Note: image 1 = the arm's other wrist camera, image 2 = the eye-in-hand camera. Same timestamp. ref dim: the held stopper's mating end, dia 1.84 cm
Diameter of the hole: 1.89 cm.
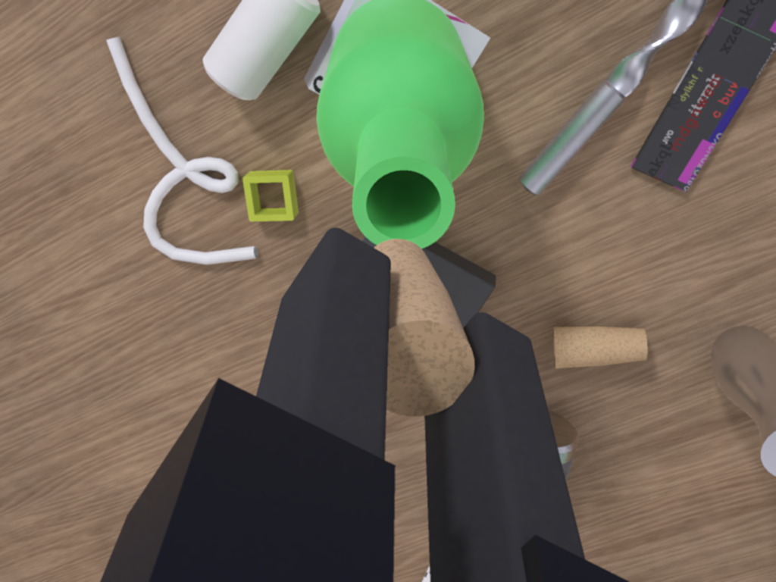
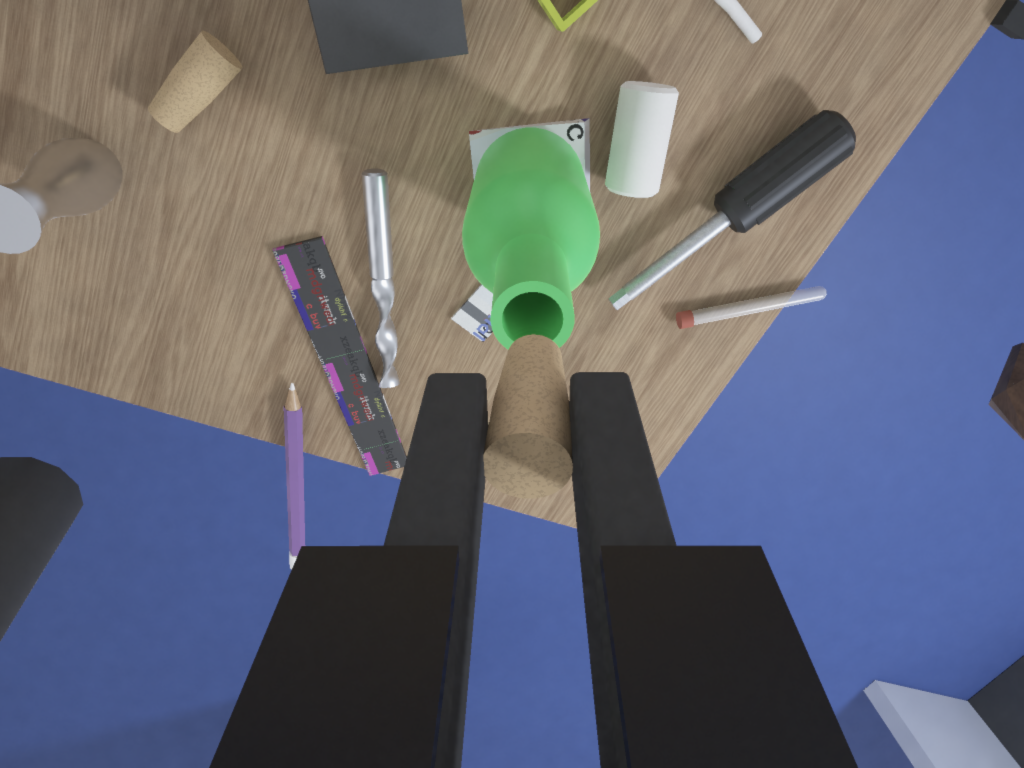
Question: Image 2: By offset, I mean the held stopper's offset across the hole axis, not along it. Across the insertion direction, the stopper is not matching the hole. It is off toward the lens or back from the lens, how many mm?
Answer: Toward the lens, 3.5 mm.

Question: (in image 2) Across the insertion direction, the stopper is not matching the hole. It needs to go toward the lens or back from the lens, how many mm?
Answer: Back from the lens, 3.5 mm.

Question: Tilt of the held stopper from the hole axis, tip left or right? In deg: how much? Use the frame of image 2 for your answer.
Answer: 3 degrees right

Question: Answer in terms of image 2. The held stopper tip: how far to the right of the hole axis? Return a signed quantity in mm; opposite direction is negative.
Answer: 0.3

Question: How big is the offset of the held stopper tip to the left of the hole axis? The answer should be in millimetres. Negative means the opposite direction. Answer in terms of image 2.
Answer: -0.3

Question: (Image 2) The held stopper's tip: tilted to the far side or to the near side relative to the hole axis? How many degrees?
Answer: 5 degrees to the near side

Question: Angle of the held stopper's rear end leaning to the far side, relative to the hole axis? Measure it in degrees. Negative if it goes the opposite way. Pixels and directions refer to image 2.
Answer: 5
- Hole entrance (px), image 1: (403, 205)
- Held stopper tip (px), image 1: (396, 269)
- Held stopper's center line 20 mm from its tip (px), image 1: (405, 312)
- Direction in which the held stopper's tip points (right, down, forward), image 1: [-0.09, -0.45, 0.89]
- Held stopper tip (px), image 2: (534, 357)
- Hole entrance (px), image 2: (532, 320)
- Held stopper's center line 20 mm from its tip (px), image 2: (531, 405)
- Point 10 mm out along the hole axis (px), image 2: (532, 335)
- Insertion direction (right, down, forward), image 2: [0.02, -0.53, 0.85]
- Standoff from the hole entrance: 29.3 mm
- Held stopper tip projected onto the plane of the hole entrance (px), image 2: (533, 309)
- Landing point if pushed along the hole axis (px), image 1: (395, 215)
